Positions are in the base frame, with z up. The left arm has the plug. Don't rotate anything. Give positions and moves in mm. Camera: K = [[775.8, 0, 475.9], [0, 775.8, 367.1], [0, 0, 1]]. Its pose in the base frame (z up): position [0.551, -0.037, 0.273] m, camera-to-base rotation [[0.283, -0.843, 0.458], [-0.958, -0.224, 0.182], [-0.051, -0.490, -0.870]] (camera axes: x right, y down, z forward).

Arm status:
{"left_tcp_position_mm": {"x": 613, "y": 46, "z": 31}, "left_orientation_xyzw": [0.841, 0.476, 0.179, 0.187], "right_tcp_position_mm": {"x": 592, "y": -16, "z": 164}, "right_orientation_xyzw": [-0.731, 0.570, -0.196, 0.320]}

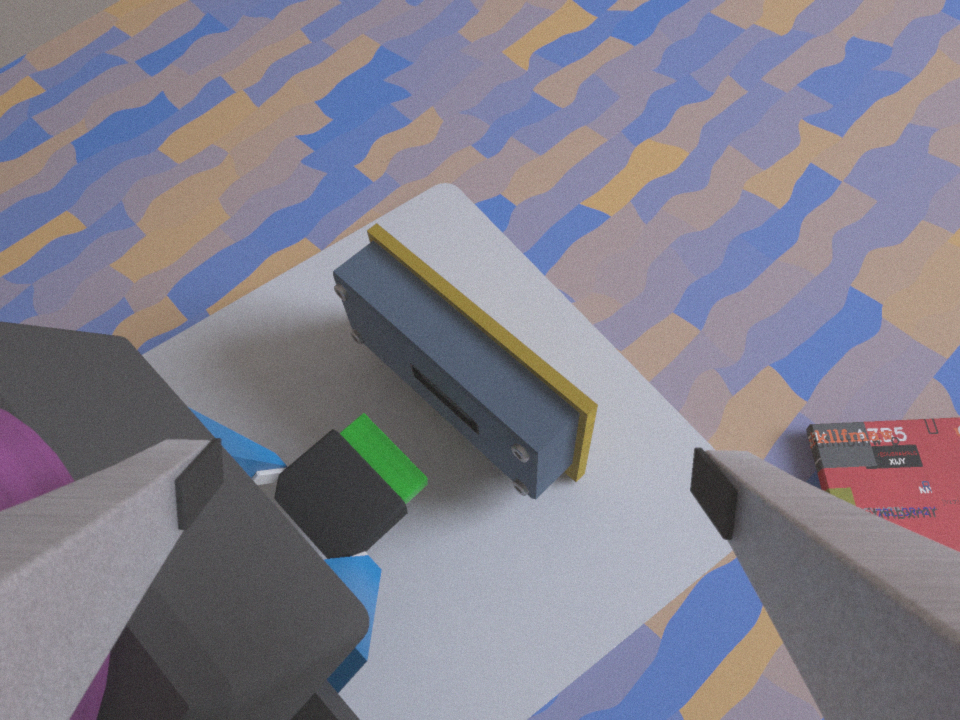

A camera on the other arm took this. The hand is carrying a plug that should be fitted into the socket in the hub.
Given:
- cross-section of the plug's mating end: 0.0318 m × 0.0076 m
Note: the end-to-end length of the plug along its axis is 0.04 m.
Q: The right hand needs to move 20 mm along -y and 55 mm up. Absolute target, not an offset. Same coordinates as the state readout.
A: {"x": 592, "y": -36, "z": 219}
